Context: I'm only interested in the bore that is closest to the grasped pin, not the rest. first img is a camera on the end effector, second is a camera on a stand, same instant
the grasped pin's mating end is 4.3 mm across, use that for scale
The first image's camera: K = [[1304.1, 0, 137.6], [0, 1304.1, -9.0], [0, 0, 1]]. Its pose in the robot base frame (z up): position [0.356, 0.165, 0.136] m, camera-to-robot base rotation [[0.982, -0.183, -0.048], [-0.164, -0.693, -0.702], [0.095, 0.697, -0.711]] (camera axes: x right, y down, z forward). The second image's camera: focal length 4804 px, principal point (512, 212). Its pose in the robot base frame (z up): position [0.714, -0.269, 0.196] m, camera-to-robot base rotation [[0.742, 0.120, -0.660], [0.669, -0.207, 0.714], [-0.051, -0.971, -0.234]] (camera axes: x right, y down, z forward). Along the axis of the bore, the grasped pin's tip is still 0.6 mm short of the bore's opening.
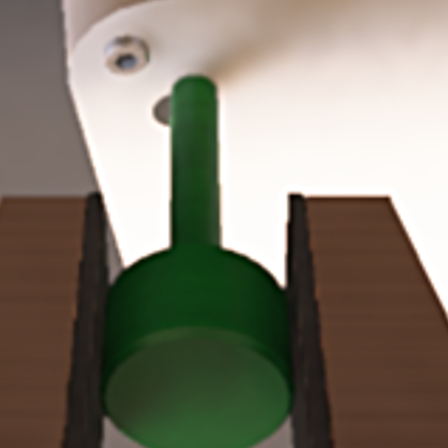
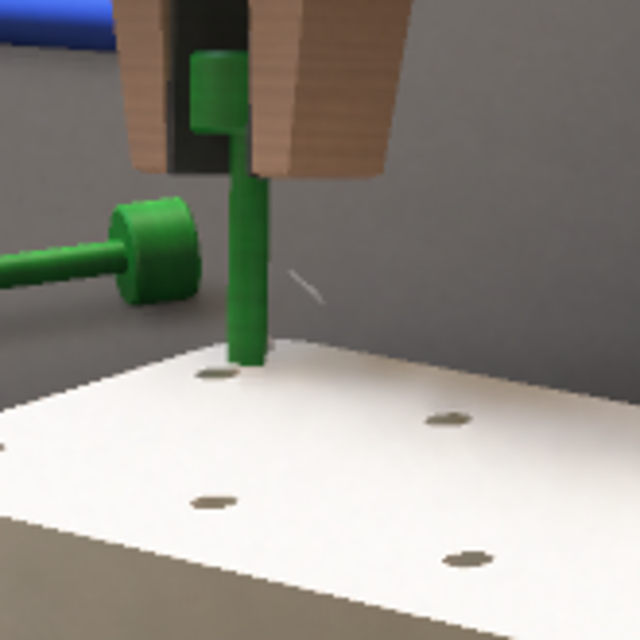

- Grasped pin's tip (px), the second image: (246, 364)
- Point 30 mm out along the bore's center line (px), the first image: (226, 417)
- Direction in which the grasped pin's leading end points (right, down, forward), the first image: [0.03, -0.55, 0.83]
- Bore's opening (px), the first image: (179, 110)
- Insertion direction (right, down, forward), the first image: [-0.10, -0.70, 0.71]
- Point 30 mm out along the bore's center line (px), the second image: (199, 102)
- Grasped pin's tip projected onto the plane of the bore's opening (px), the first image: (193, 88)
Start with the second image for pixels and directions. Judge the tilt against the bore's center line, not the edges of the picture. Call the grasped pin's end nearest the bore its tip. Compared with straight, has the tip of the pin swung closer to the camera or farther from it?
closer
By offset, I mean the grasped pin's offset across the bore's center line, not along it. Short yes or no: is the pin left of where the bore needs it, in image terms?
No
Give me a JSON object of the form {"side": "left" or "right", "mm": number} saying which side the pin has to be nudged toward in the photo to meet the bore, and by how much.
{"side": "left", "mm": 3.1}
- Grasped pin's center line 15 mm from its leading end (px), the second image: (249, 225)
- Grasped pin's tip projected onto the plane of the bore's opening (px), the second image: (246, 370)
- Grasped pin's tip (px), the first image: (194, 93)
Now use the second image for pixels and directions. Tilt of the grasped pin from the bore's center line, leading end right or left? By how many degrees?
Left, 5.0 deg
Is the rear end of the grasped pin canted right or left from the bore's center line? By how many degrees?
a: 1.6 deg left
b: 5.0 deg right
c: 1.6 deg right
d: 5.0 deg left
b
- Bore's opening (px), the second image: (218, 373)
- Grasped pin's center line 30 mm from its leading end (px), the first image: (196, 358)
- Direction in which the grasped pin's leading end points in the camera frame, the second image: [-0.02, 1.00, 0.02]
